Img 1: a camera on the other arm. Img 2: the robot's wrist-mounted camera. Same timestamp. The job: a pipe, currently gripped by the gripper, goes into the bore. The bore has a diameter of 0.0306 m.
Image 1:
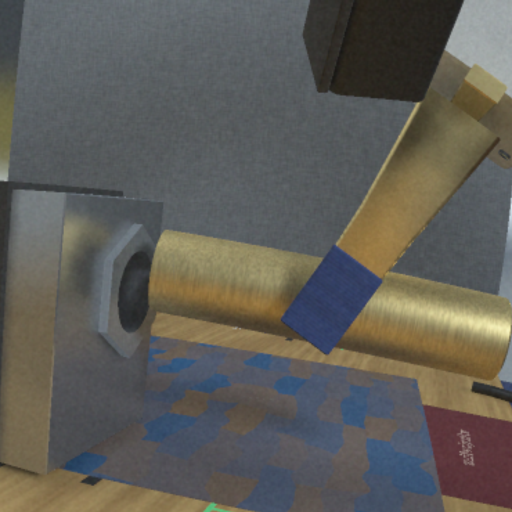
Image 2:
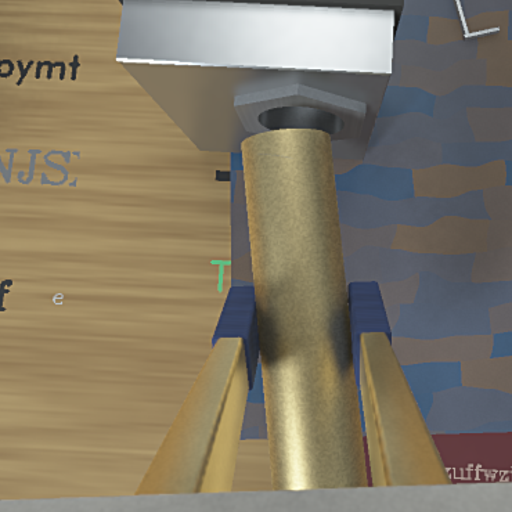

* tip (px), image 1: [160, 270]
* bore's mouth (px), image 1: [136, 292]
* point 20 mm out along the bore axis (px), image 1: [187, 300]
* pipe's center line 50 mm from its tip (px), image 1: [299, 296]
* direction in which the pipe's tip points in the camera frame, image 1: [-0.95, -0.20, 0.23]
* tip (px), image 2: [286, 141]
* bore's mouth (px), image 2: [301, 123]
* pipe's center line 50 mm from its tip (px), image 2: [301, 293]
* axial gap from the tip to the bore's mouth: 10.1 mm
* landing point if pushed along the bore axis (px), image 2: [288, 112]
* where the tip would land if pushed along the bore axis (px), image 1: [134, 266]
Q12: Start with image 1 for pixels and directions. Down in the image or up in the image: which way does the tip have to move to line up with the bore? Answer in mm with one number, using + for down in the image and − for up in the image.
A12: 9.0
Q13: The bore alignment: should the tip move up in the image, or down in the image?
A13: down
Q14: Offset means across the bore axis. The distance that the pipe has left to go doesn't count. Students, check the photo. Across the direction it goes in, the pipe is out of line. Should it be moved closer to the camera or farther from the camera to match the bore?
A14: Farther
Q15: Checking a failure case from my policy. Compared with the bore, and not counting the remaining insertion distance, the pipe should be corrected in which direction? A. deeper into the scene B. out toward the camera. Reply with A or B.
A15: A
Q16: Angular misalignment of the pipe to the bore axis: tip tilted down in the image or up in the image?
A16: up
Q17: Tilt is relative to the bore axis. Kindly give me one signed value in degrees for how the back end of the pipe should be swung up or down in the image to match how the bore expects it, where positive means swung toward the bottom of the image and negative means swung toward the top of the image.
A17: -2°
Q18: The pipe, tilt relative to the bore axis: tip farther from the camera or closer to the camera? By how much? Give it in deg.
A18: closer, 10 degrees
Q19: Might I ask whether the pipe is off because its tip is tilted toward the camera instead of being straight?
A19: Yes
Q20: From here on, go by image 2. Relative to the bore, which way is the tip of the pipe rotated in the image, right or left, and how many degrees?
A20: Left, 10 degrees
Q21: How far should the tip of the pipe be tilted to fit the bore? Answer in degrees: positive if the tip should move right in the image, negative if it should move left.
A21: +10°
